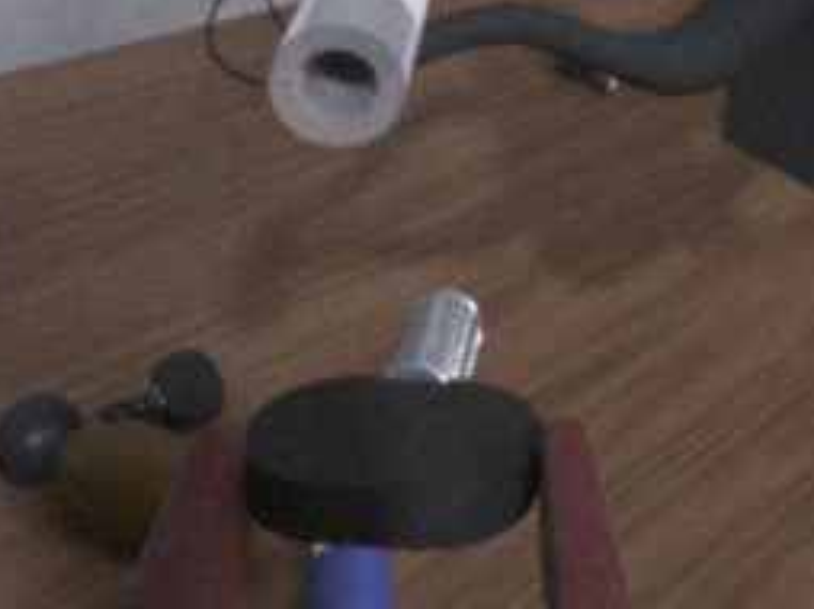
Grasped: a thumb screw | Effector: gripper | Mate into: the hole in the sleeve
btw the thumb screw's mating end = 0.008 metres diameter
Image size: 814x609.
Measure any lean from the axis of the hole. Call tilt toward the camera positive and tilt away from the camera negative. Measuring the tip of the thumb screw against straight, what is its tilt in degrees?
-15°
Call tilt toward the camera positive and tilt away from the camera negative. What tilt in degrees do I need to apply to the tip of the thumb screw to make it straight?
+15°
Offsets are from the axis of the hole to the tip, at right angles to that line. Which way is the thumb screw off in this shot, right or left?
It's off to the right.
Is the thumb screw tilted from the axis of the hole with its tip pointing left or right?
Right
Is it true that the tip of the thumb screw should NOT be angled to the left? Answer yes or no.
no
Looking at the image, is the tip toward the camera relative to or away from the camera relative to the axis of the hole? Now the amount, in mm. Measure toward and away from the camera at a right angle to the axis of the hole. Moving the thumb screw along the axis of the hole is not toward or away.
21.6 mm away
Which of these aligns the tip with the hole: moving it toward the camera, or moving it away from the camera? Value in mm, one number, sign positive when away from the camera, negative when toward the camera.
-21.6
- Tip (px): (446, 325)
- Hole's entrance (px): (337, 86)
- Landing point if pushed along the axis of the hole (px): (451, 281)
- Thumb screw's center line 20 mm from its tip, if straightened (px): (427, 483)
